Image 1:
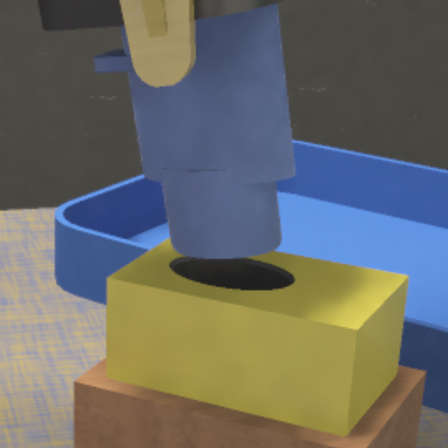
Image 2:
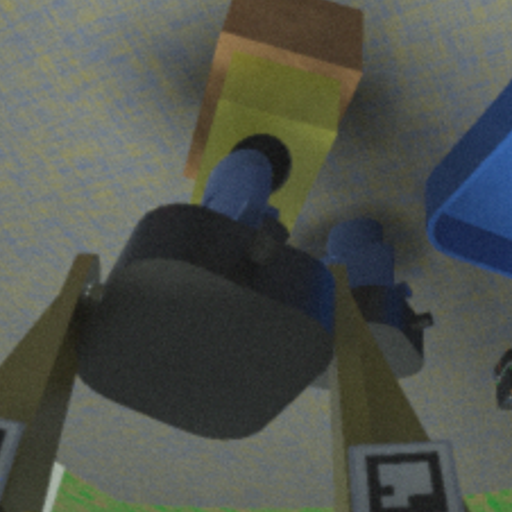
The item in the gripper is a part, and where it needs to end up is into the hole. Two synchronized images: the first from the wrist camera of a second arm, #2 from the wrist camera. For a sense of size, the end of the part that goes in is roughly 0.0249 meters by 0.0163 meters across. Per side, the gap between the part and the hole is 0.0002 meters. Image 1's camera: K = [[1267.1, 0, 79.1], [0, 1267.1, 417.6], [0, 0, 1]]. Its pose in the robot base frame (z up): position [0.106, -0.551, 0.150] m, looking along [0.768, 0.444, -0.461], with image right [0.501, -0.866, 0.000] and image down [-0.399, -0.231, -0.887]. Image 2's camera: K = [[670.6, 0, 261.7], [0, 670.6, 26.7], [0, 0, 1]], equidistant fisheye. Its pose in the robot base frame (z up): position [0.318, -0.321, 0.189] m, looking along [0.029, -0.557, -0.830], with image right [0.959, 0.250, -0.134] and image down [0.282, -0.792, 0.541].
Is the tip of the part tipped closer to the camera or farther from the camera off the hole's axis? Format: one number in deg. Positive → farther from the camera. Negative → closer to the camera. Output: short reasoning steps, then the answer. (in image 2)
Tip at (239, 182)
50 mm back along its center line: (206, 315)
If it were straight, that would be at (203, 339)
The difference has a component of 20.7 px closer to the camera
At about 2.23 px/mm, that's 20.7 / 2.23 = 9.3 mm
Its back end leans asin(9.3 / 50) = 11° that way, so its tip points farther from the camera
Final answer: 11

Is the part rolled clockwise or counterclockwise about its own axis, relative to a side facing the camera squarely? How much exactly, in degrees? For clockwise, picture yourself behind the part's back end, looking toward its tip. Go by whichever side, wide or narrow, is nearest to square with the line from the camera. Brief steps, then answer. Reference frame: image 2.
Across its tip, its midline runs from (214, 170) to (264, 194)
Square to the camera, that would run from (211, 175) to (266, 188)
So it's rolled about 15° clockwise
Final answer: clockwise, 15 deg

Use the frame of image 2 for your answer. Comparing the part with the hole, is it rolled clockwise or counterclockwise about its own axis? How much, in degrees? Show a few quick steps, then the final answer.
Across its tip, its midline runs from (214, 170) to (264, 194)
Matched to the hole, that would run from (212, 174) to (266, 190)
So it's rolled about 11° clockwise
Final answer: clockwise, 11 deg

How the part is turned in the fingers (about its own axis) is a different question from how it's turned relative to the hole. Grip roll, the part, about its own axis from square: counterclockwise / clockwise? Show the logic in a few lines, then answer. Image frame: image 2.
Across its tip, its midline runs from (214, 170) to (264, 194)
Square in the fingers, that would run from (211, 179) to (267, 184)
So it's rolled about 26° clockwise
Final answer: clockwise
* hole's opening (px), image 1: (231, 271)
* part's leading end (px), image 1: (226, 245)
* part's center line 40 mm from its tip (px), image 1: (199, 42)
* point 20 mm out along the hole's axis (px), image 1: (236, 177)
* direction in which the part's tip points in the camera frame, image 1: [0.17, 0.90, 0.39]
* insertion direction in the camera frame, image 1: [0.00, 0.89, 0.46]
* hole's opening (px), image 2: (258, 167)
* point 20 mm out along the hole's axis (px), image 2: (247, 221)
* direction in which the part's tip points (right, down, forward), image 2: [0.11, -0.38, 0.92]
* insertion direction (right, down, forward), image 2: [0.13, -0.54, 0.83]
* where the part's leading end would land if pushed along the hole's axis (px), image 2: (243, 164)
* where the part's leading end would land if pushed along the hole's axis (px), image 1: (224, 278)
